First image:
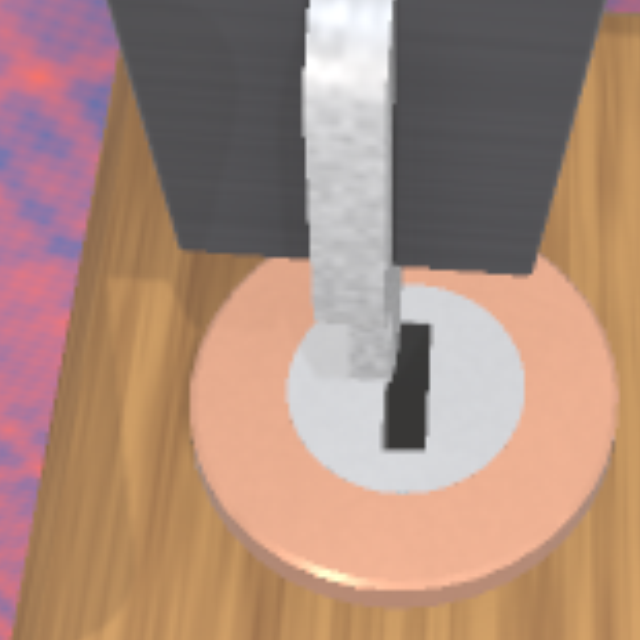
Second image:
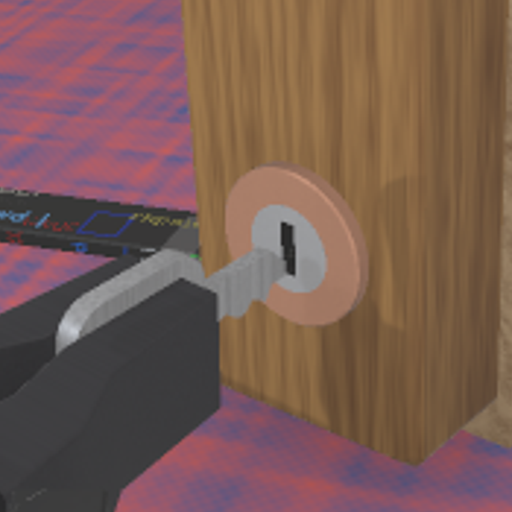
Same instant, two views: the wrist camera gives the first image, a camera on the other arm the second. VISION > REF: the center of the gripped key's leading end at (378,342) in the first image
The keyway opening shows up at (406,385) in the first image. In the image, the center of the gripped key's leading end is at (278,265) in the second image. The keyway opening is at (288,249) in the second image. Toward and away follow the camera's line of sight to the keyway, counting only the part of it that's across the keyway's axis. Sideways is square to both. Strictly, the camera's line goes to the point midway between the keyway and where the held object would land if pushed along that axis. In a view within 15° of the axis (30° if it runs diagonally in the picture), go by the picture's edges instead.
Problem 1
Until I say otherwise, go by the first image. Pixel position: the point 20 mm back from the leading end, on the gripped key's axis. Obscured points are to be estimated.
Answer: (377,142)
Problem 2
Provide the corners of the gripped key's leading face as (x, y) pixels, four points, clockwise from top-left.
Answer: (360,322), (400,325), (396,362), (355,359)
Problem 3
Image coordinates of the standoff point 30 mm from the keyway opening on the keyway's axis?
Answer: (412,82)
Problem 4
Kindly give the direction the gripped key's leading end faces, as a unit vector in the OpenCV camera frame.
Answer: [-0.10, 0.64, 0.76]
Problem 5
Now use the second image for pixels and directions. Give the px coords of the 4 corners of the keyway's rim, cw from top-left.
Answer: (280,220), (294,225), (296,277), (282,272)
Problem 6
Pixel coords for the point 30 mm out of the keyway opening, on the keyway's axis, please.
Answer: (152,333)
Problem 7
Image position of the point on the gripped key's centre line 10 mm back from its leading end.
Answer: (234,293)
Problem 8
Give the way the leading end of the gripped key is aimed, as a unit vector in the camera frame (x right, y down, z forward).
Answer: [0.61, -0.39, 0.69]
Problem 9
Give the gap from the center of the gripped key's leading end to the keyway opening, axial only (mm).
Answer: 4.6
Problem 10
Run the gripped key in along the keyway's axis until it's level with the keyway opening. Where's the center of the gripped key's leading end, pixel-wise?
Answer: (297,253)
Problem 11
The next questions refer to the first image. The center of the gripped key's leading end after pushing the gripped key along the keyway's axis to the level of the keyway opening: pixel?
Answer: (378,381)
